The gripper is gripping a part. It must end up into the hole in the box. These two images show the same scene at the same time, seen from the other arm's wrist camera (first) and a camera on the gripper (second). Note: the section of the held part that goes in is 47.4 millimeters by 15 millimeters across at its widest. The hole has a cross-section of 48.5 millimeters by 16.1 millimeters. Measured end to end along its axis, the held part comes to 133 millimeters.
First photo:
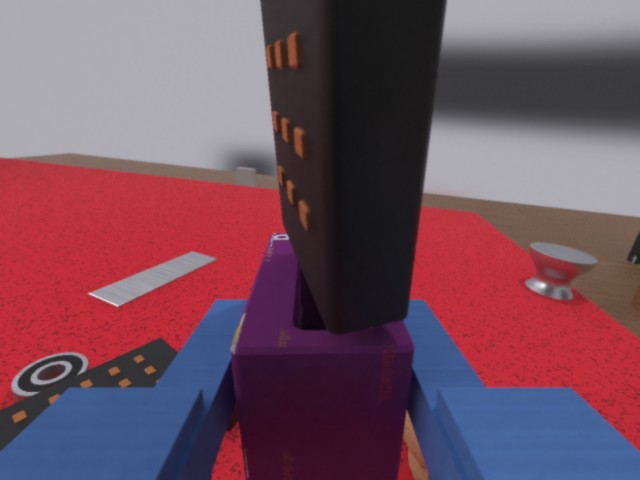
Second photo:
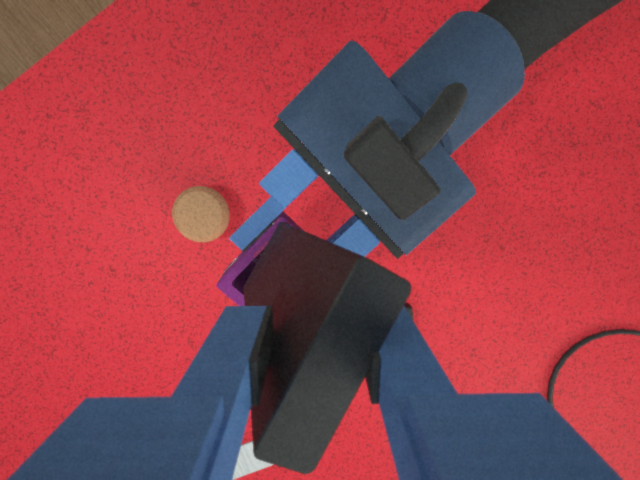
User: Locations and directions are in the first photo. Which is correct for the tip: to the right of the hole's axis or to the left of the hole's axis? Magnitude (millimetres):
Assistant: 0 mm
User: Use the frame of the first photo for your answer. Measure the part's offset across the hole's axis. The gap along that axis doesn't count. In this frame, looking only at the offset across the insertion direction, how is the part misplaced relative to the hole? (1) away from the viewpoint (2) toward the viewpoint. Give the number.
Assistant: 2
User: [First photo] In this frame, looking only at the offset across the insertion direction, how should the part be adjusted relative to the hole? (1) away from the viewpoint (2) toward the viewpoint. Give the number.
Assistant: 1
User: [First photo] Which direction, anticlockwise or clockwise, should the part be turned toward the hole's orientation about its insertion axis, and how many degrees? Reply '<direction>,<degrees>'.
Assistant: clockwise,14
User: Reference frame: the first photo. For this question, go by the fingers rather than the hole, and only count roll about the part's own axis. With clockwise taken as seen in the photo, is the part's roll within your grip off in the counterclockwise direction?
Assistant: No
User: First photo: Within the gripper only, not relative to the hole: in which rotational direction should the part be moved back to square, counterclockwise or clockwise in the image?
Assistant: Counterclockwise
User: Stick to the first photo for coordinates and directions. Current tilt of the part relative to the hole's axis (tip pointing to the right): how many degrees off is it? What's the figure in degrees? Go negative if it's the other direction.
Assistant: 2
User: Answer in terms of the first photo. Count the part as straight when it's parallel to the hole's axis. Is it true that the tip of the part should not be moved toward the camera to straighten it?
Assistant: No
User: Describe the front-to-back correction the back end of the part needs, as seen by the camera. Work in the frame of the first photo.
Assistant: Leaning away from the camera
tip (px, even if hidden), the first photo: [330, 258]
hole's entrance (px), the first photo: [328, 271]
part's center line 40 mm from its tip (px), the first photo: [326, 60]
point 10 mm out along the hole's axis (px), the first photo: [328, 235]
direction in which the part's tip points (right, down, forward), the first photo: [0.04, 0.88, 0.48]
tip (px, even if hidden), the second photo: [272, 260]
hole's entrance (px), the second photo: [266, 264]
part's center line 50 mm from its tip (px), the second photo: [283, 279]
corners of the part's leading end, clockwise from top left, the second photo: [280, 221], [300, 232], [263, 298], [243, 288]
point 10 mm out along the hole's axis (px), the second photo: [265, 269]
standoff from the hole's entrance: 6 mm
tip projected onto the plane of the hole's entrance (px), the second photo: [272, 257]
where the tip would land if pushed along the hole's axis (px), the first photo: [330, 283]
